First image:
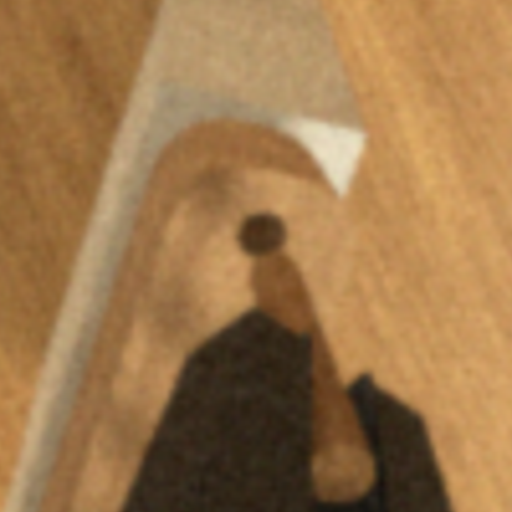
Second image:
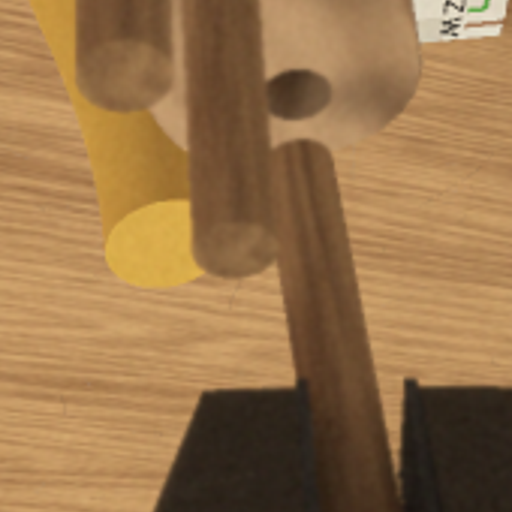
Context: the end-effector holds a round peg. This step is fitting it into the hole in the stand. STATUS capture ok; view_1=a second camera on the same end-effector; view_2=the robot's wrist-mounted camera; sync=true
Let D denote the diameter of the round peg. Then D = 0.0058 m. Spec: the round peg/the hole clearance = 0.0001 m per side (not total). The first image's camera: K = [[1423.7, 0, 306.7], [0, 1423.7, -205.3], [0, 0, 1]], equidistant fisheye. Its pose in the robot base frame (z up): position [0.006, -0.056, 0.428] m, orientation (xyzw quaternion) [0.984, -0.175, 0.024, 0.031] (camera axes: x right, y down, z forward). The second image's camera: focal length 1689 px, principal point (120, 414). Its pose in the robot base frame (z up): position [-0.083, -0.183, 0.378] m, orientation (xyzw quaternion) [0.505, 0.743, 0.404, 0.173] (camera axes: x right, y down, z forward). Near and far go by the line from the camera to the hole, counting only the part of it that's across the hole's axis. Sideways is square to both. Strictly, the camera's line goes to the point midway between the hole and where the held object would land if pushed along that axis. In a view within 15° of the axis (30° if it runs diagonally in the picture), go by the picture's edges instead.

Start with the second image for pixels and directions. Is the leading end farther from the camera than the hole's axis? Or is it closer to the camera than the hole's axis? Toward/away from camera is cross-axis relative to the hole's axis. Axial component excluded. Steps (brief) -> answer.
The second image: leading end at (297, 164), hole at (296, 95)
The first image: leading end at (274, 275), hole at (262, 236)
Let g be the gap along the axis, d the offset away from the second image's camera, and s the offset to the right in the second image
s ≈ -0.4 mm
In the second image it looks 5.5 mm out along the axis: 0.71 g + 0.71 d = 5.5
In the first image it looks 4.6 mm out along the axis: 0.43 g - 0.49 d - 0.76 s = 4.6
Solving: g = 8.8 mm, d = -1.0 mm
So: closer
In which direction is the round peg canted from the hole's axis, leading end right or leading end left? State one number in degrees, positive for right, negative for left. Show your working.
Leading end at (297, 164)
30 mm back along its center line: (352, 469)
If it were straight, that would be at (325, 475)
The difference has a component of 27.7 px right
At about 14.13 px/mm, that's 27.7 / 14.13 = 2.0 mm
Its tail end leans asin(2.0 / 30) = 4° that way, so its leading end points left
So: -4
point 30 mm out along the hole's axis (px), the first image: (317, 355)
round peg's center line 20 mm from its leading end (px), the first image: (300, 355)
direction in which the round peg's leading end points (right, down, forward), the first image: [-0.15, -0.07, 0.99]
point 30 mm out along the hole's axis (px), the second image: (322, 382)
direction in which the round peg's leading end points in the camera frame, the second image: [-0.07, -0.81, 0.58]
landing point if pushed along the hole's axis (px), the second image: (290, 87)
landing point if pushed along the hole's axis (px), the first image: (260, 244)
